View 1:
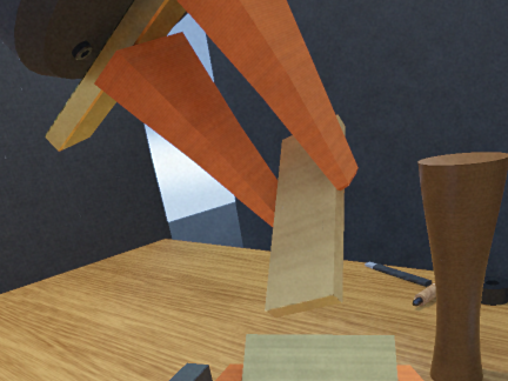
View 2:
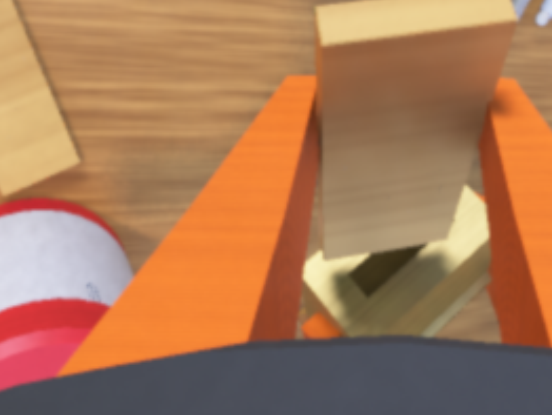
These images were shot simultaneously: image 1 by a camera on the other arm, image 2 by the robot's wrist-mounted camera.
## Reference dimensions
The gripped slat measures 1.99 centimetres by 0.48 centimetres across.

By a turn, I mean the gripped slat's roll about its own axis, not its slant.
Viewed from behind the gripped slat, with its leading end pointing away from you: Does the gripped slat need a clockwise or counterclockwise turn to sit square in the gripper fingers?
clockwise
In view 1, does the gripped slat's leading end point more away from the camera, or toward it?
toward
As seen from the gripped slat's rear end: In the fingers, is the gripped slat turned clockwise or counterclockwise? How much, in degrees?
counterclockwise, 12°
